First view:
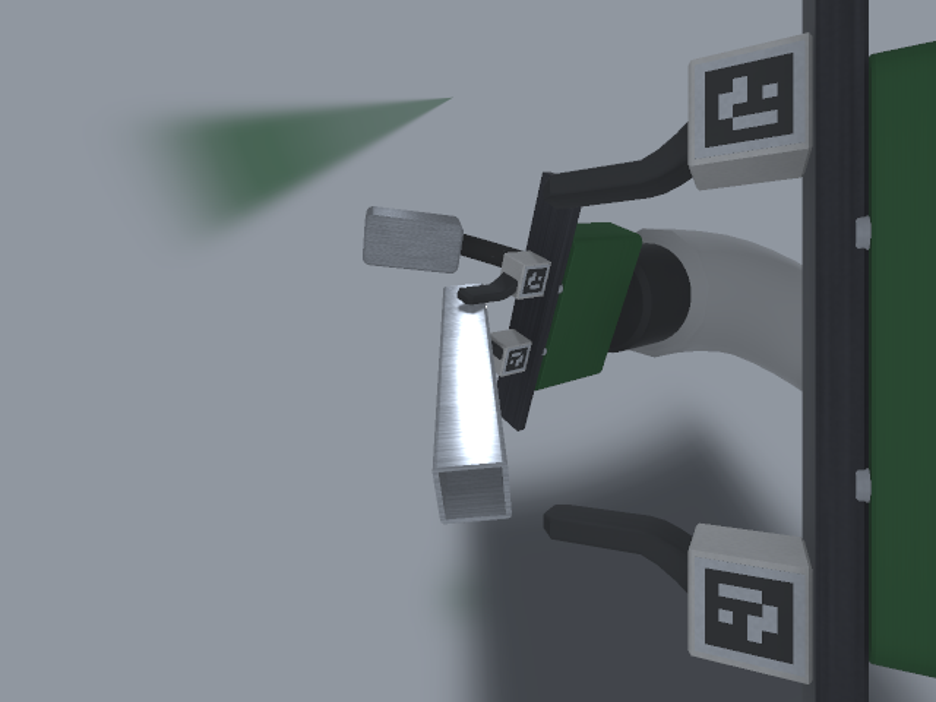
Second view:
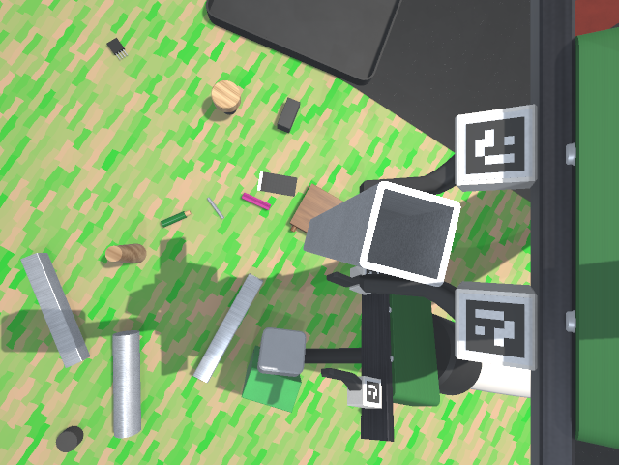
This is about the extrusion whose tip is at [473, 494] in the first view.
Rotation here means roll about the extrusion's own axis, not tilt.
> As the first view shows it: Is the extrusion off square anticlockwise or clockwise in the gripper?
anticlockwise

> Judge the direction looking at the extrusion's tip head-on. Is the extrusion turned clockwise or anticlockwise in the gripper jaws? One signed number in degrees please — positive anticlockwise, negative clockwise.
15

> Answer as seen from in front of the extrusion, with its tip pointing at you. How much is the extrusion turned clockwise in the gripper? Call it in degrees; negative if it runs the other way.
-15

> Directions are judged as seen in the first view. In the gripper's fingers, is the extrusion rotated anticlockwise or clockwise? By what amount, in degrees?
15 degrees anticlockwise
